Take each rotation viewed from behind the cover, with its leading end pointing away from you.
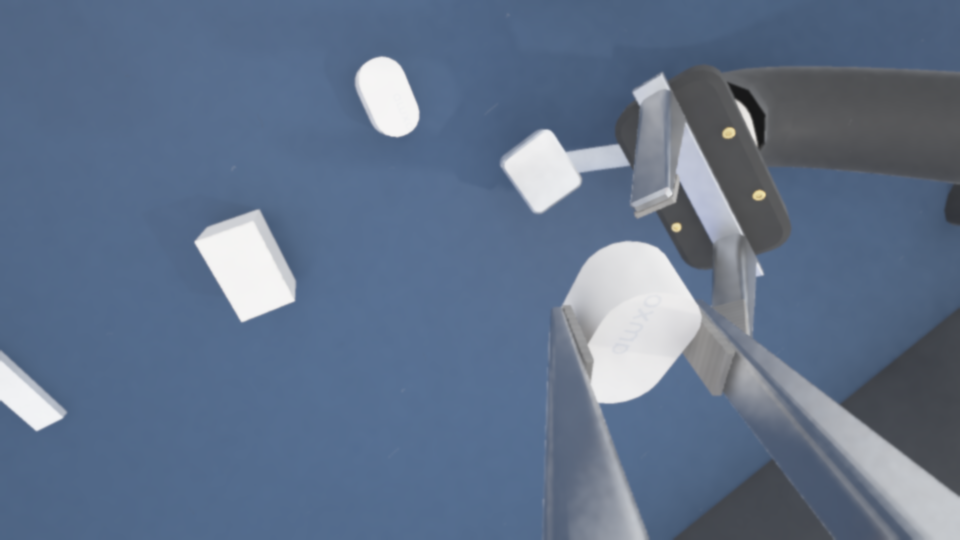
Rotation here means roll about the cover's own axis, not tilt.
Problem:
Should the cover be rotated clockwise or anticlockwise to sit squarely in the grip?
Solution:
Anticlockwise
